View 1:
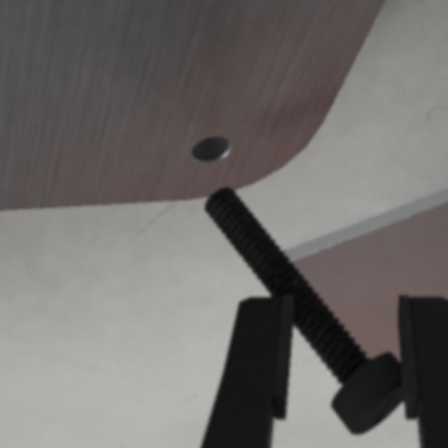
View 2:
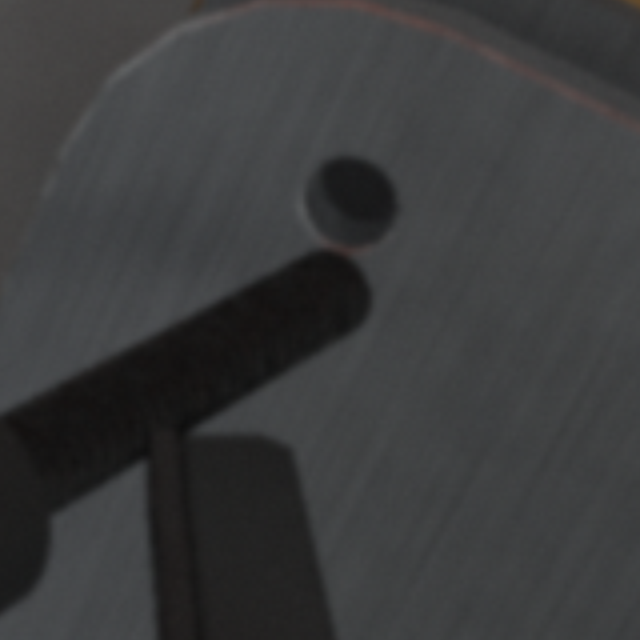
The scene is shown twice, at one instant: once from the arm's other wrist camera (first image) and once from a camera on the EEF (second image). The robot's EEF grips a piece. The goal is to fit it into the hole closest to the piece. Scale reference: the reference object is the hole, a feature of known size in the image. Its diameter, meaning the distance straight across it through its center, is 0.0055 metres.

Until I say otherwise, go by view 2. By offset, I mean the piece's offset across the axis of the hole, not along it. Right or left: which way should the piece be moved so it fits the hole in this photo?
left
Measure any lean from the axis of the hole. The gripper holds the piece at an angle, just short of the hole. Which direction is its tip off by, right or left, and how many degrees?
Right, 18 degrees
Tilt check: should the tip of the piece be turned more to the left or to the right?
left
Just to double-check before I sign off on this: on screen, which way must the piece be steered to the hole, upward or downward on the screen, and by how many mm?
Upward, 2 mm
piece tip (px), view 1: [218, 199]
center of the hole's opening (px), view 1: [211, 150]
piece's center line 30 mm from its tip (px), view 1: [351, 367]
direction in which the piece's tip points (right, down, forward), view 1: [-0.61, -0.61, 0.50]
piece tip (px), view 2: [334, 290]
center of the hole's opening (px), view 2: [349, 204]
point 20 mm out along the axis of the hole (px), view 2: [271, 324]
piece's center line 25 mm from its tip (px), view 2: [60, 445]
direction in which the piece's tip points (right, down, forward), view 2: [0.61, -0.14, 0.78]
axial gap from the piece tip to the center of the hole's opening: 10 mm
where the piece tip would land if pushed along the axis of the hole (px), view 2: [368, 233]
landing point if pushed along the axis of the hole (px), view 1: [201, 146]
